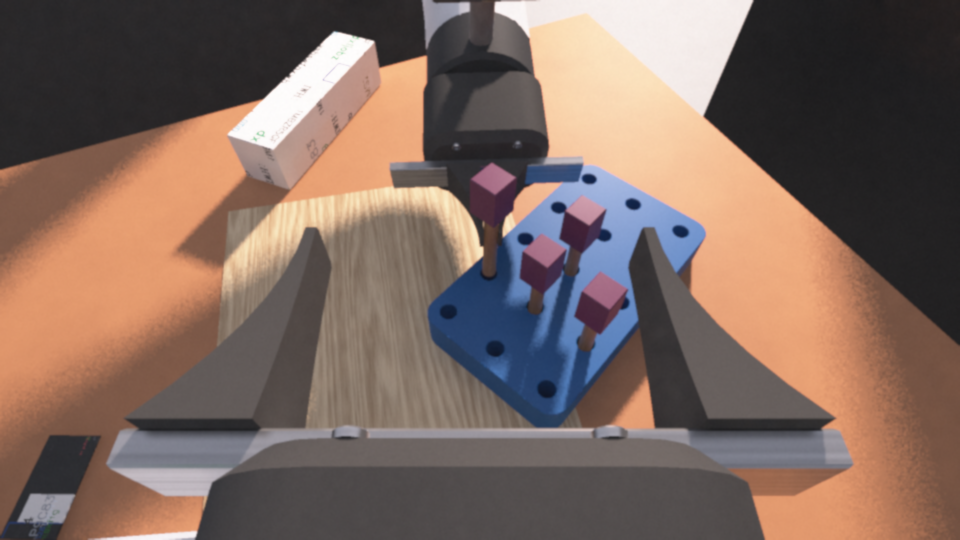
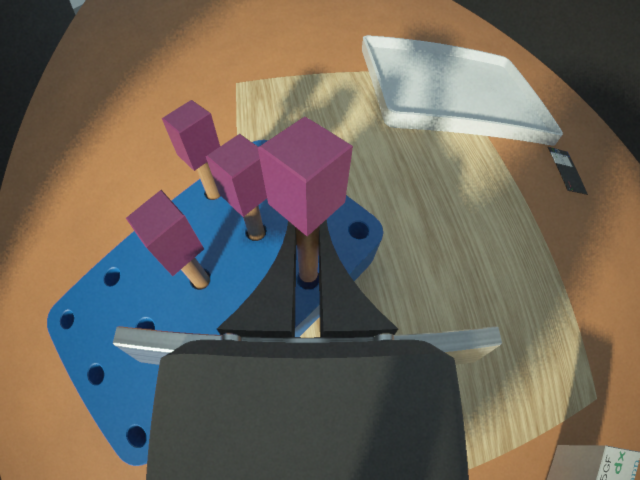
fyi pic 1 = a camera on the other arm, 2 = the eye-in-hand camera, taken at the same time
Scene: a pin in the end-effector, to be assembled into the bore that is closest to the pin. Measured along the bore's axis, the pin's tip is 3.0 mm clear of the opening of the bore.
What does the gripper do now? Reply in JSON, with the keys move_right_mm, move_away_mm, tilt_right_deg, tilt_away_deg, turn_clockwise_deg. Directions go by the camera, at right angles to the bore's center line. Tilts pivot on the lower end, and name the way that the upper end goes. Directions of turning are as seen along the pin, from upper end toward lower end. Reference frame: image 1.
{"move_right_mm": -0.1, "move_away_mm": 0.9, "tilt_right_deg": -1, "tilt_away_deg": 0, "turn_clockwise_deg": 0}

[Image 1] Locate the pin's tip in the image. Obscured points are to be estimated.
[489, 271]

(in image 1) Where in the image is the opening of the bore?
[488, 273]

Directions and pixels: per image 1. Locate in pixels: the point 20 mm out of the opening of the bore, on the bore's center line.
[489, 253]

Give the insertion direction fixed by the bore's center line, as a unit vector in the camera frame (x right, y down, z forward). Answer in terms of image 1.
[0.00, 0.57, 0.82]

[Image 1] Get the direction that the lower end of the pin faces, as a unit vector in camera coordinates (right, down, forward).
[-0.01, 0.57, 0.82]

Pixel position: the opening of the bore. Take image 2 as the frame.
[308, 278]

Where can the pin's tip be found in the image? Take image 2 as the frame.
[308, 274]

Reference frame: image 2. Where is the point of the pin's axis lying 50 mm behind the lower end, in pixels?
[306, 212]

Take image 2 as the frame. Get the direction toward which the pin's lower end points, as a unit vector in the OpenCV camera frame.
[0.01, 0.47, 0.88]

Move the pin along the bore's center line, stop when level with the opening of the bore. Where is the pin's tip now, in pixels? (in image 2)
[308, 276]

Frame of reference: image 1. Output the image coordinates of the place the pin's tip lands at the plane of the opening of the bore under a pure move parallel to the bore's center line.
[488, 274]
